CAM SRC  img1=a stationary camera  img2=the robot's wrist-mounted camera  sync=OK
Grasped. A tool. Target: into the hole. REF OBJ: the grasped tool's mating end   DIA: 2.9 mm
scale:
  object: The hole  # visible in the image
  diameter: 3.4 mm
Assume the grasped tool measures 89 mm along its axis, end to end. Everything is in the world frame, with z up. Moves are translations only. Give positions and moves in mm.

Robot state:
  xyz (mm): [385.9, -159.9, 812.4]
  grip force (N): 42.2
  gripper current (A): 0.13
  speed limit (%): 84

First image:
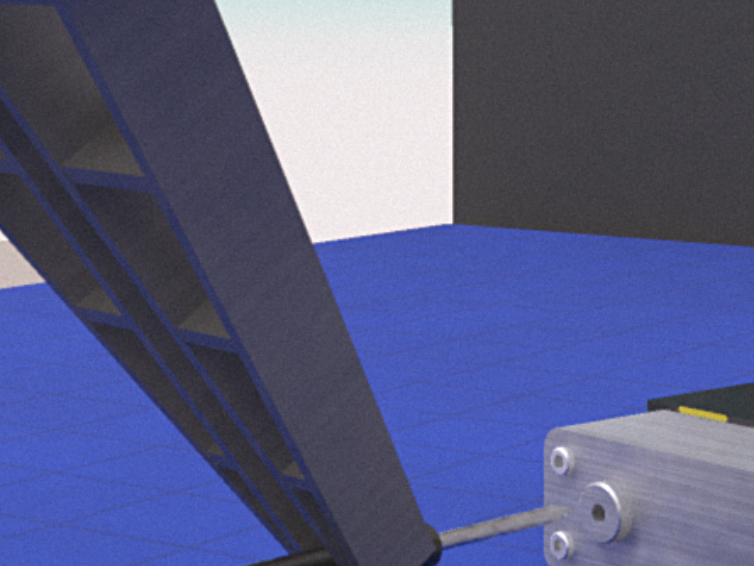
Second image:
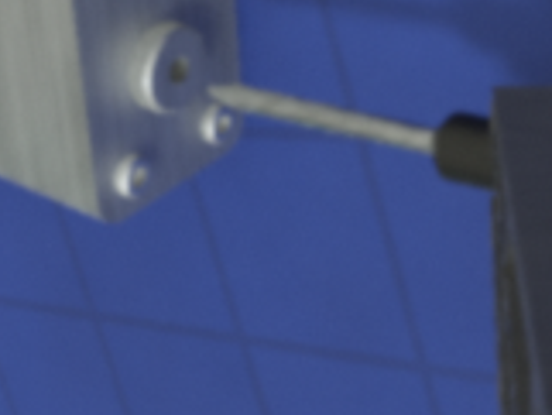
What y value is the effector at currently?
-159.9
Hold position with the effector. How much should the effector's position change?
[0.0, 0.0, 0.0]
